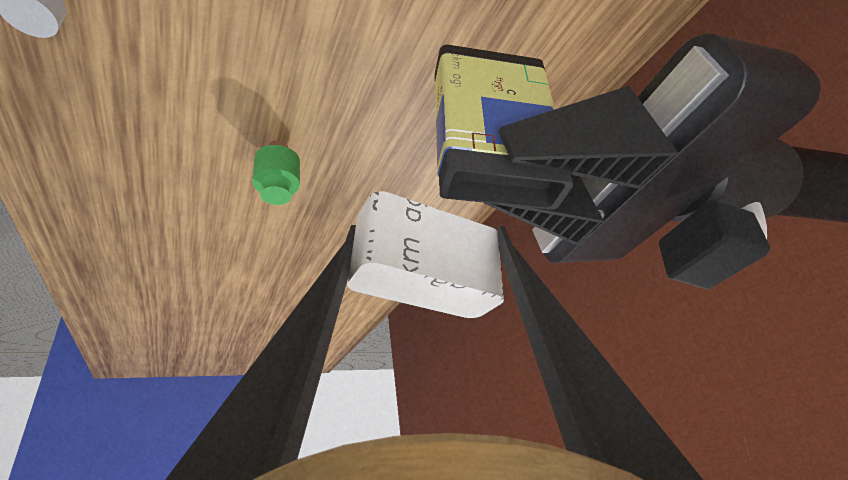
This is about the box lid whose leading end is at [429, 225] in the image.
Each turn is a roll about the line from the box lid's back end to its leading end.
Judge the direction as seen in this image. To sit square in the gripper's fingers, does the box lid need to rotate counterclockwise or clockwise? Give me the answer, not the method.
Counterclockwise
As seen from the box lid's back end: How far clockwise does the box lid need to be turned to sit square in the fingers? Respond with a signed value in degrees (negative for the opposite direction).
-26
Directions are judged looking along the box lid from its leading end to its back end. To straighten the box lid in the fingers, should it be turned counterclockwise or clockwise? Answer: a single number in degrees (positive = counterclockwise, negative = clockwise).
-26
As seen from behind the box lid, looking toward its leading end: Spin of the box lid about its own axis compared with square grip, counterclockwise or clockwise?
Clockwise
